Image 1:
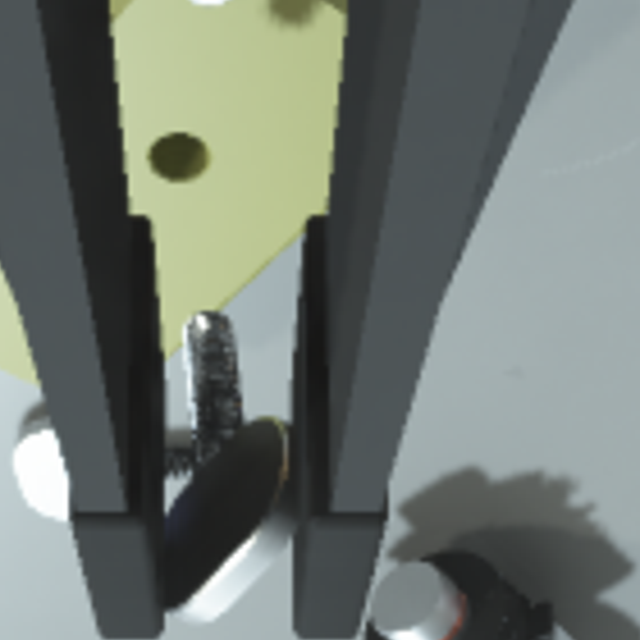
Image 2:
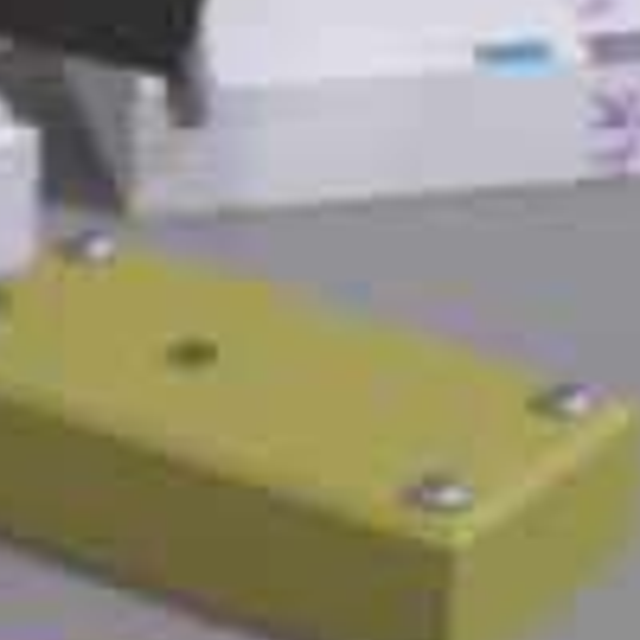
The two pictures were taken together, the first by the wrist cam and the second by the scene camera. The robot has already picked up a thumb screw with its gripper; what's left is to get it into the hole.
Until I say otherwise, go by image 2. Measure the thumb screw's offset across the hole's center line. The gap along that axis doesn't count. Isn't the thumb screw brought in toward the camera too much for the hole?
No
